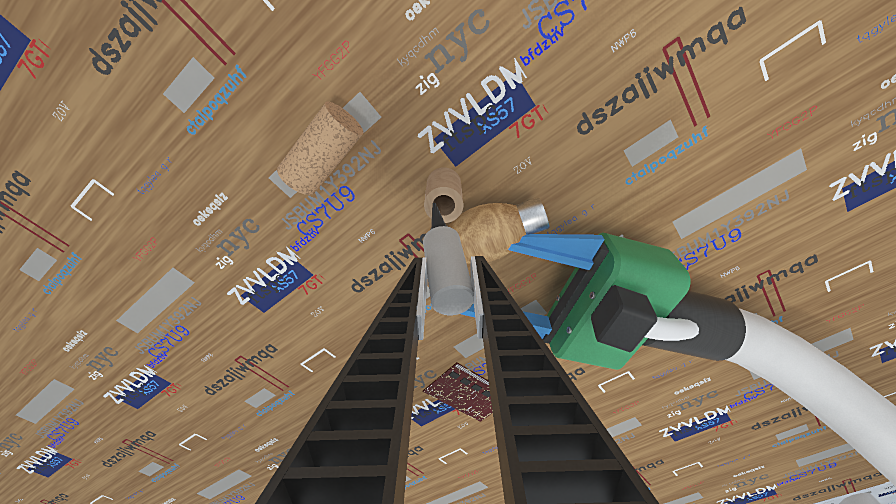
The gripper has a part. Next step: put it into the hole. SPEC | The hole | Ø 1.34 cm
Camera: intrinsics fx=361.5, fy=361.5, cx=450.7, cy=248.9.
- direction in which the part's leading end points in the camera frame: [-0.14, -0.64, 0.75]
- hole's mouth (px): (443, 205)
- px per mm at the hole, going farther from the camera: 1.6
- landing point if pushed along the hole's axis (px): (434, 201)

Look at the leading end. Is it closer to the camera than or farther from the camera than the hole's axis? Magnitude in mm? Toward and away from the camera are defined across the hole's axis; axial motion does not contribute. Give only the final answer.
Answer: 2.1 mm closer

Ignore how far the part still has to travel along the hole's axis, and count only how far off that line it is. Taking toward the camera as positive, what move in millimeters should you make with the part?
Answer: -2.1 mm

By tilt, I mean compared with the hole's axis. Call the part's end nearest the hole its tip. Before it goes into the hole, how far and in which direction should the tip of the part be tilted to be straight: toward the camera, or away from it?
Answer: 9° away from the camera

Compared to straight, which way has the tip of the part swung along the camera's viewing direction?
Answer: Toward the camera
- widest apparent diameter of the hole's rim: 23 px
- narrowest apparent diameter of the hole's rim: 21 px

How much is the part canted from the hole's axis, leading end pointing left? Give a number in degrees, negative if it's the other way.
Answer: 8

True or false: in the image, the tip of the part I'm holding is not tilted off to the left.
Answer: False
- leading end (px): (434, 204)
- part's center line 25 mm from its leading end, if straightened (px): (433, 224)
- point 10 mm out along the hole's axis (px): (443, 212)
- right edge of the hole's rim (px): (455, 205)
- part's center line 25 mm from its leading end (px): (439, 230)
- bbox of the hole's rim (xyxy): [432, 194, 455, 215]
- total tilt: 12 degrees
